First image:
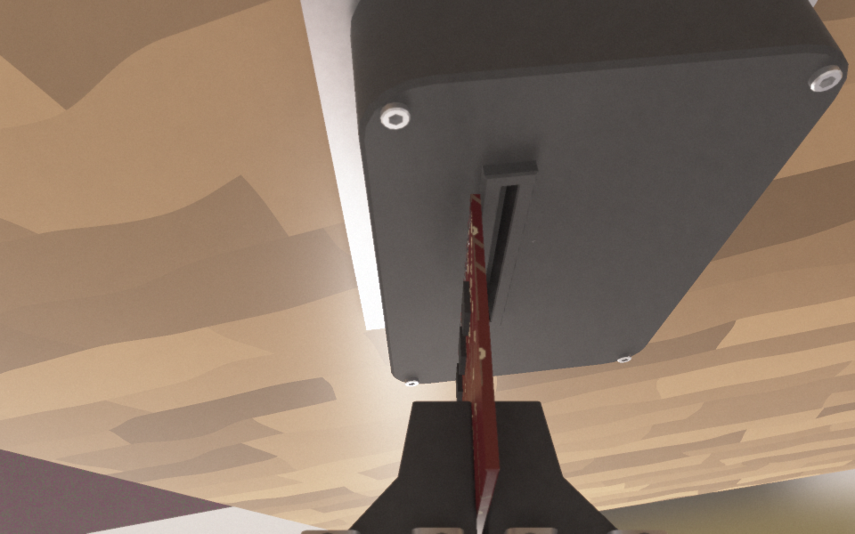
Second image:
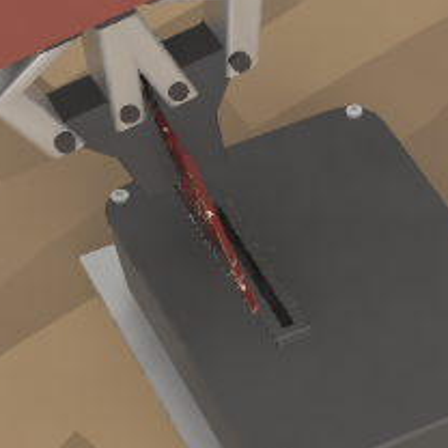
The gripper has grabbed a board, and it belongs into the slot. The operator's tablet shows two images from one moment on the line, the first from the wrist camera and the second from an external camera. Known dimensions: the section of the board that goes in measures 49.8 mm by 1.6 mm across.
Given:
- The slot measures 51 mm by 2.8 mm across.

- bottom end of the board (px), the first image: [467, 283]
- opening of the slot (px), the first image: [495, 266]
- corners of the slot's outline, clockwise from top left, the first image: [501, 187], [518, 185], [490, 321], [478, 323]
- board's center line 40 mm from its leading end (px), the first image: [477, 495]
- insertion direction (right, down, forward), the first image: [-0.12, -0.86, 0.50]
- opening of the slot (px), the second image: [248, 262]
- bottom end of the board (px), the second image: [221, 260]
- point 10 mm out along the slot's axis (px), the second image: [239, 229]
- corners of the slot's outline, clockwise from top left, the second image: [204, 204], [215, 200], [294, 323], [283, 327]
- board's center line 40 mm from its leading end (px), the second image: [158, 122]
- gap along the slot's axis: 3.1 mm
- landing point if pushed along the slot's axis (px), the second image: [224, 270]
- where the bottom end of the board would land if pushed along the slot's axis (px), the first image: [465, 269]

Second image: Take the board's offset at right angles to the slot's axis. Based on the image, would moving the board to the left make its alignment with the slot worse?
Yes

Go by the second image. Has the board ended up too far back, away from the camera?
No

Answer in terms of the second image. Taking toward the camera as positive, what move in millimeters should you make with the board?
-1.1 mm

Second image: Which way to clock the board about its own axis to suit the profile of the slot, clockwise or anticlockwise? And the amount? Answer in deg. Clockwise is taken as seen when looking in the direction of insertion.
0°
